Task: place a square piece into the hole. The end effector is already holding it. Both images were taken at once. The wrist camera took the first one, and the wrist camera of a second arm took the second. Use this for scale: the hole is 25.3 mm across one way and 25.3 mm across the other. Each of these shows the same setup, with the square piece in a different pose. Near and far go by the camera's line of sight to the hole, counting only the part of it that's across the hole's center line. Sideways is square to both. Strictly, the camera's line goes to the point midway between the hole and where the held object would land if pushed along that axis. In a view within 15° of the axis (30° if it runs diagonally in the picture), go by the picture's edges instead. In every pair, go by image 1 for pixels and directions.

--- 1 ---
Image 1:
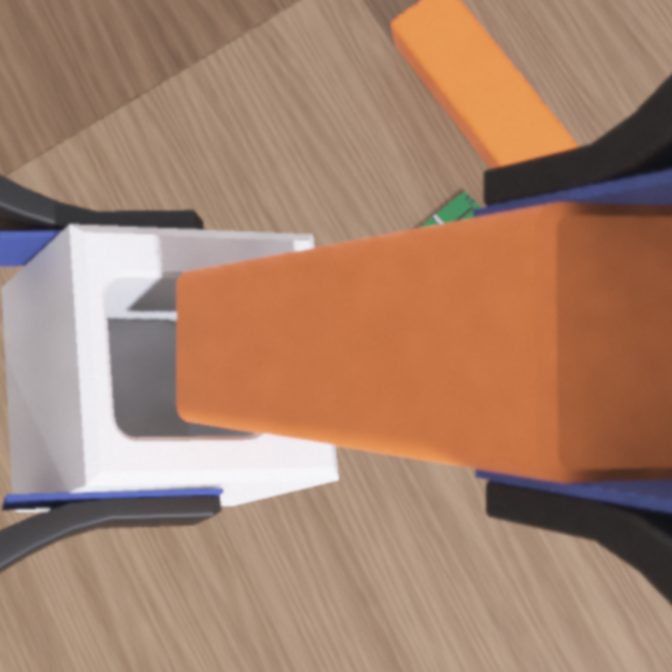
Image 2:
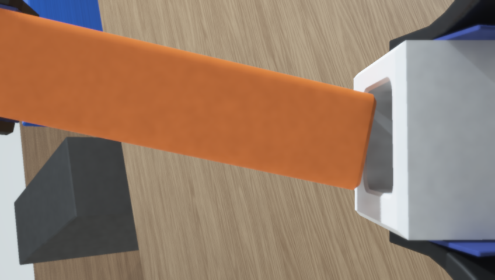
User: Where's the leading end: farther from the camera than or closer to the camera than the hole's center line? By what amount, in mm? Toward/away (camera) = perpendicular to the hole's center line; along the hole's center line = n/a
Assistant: farther, 8.1 mm
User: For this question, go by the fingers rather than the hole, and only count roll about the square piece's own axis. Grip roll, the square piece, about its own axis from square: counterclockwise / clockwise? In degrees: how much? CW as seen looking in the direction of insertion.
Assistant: 0 degrees
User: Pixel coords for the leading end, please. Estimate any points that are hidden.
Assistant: (245, 346)
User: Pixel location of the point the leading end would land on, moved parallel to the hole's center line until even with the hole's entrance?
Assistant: (236, 350)

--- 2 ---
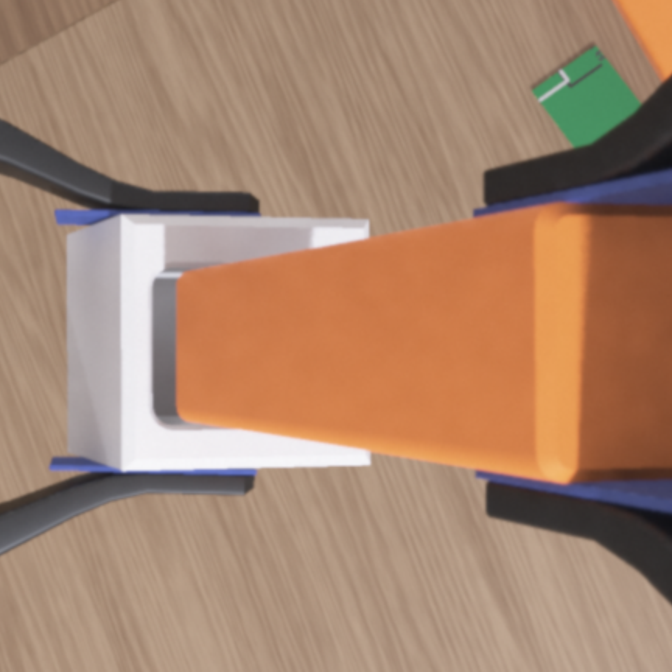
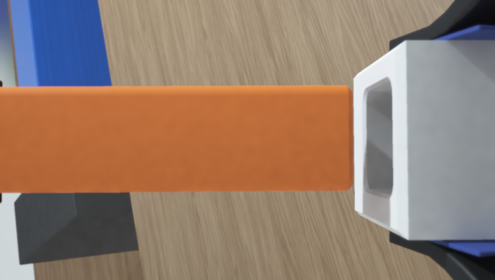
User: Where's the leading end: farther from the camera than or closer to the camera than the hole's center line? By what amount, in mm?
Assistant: 0.0 mm
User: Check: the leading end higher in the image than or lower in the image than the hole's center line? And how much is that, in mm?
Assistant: 0.0 mm
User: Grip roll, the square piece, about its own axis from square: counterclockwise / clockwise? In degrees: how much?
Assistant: 0 degrees
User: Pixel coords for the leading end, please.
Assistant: (245, 346)
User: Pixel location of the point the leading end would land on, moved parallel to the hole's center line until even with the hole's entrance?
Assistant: (228, 346)

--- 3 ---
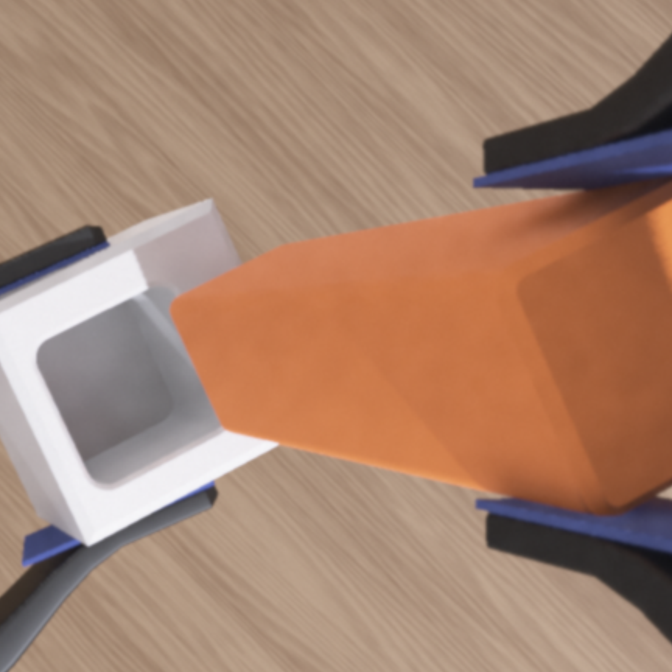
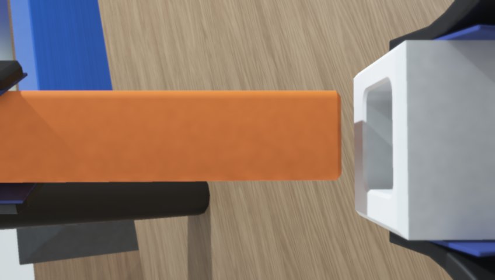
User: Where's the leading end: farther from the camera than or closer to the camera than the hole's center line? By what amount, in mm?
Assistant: farther, 18.0 mm
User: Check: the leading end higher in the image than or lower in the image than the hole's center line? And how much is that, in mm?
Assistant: higher, 7.8 mm
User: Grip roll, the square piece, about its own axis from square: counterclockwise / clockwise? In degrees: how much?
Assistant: counterclockwise, 26 degrees
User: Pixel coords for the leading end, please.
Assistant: (258, 338)
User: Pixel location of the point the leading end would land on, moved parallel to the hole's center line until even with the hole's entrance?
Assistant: (243, 338)

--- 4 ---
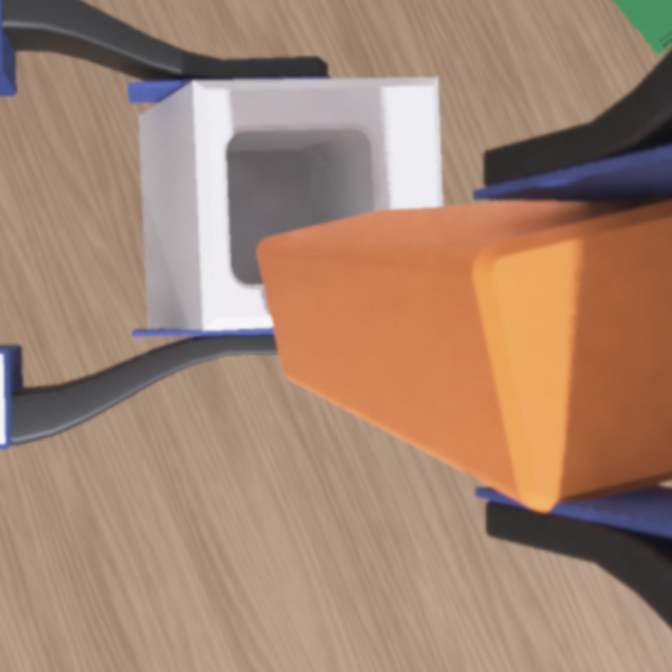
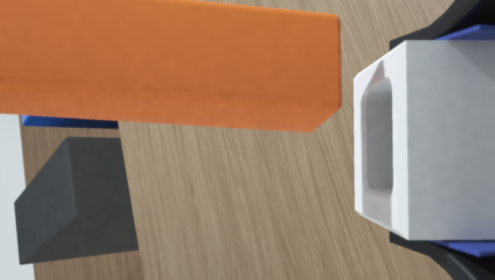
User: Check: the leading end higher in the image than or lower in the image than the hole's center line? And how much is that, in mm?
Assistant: lower, 15.0 mm
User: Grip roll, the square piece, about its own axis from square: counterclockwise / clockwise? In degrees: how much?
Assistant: counterclockwise, 13 degrees
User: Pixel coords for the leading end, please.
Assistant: (340, 295)
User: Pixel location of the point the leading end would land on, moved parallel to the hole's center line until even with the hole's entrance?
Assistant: (314, 296)

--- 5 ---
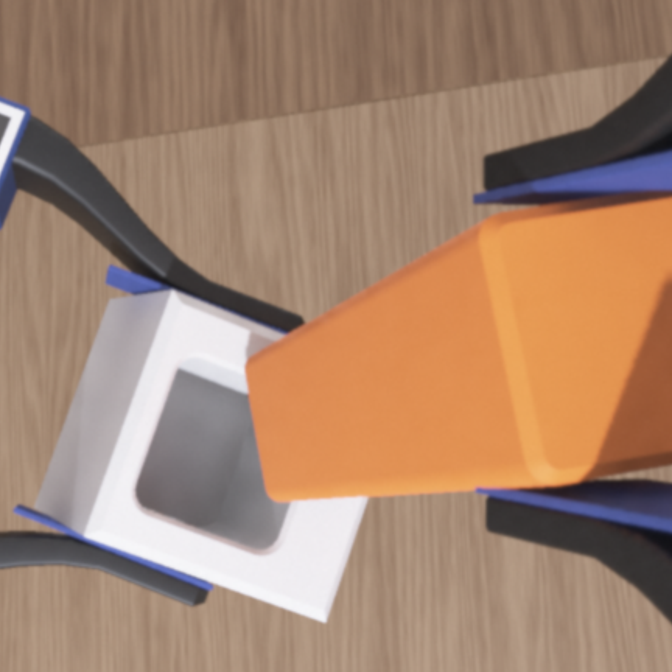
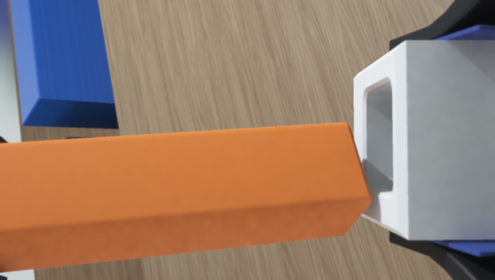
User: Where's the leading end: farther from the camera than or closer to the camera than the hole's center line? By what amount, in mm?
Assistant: farther, 13.0 mm
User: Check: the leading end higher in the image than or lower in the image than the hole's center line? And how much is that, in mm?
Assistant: higher, 8.0 mm
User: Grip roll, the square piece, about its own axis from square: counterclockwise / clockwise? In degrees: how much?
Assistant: counterclockwise, 9 degrees
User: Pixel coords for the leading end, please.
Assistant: (325, 418)
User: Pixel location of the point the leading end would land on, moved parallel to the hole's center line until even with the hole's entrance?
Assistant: (313, 417)
